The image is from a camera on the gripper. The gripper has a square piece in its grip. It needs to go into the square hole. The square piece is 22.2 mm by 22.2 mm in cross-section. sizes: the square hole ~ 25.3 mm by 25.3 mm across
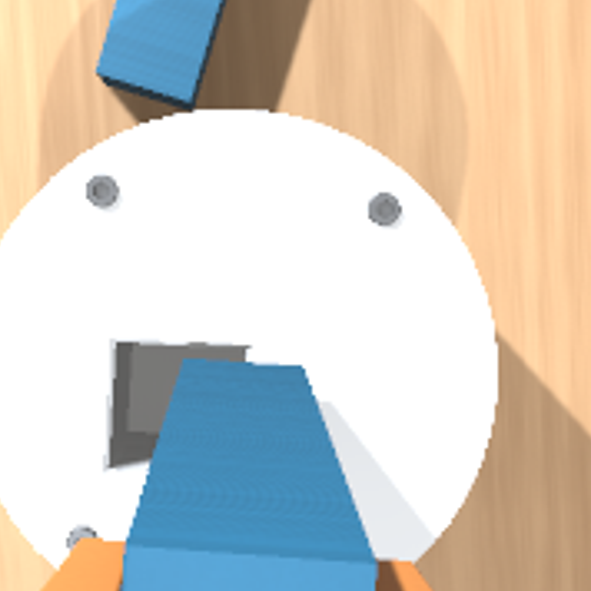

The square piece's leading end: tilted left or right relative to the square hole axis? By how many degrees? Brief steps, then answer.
Leading end at [239, 420]
50 mm back along its center line: [240, 496]
If it were straight, that would be at [243, 485]
The difference has a component of 3.4 px left
At about 7.16 px/mm, that's 3.4 / 7.16 = 0.5 mm
Its rear end leans asin(0.5 / 50) = 1° that way, so its leading end points right
Answer: Right, 1 degree
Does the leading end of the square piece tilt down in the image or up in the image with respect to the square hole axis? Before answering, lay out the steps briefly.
Leading end at [239, 420]
50 mm back along its center line: [240, 496]
If it were straight, that would be at [243, 485]
The difference has a component of 11.9 px down in the image
At about 7.01 px/mm, that's 11.9 / 7.01 = 1.7 mm
Its rear end leans asin(1.7 / 50) = 2° that way, so its leading end points up in the image
Answer: Up
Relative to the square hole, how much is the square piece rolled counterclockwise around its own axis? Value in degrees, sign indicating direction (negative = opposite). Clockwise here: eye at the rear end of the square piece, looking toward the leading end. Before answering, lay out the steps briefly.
Across its leading end, its midline runs from [180, 416] to [299, 425]
Matched to the square hole, that would run from [180, 416] to [299, 425]
So it's rolled about 0°
Answer: 0
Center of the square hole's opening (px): [177, 411]
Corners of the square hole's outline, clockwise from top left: [115, 341], [247, 350], [238, 480], [107, 471]
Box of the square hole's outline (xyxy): [107, 341, 247, 480]
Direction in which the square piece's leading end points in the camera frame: [0.04, -0.13, 0.99]
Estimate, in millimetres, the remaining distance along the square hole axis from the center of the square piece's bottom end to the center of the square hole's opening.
Unclear from nearly end-on: probably 3 to 24 mm. A look from the side would settle it.
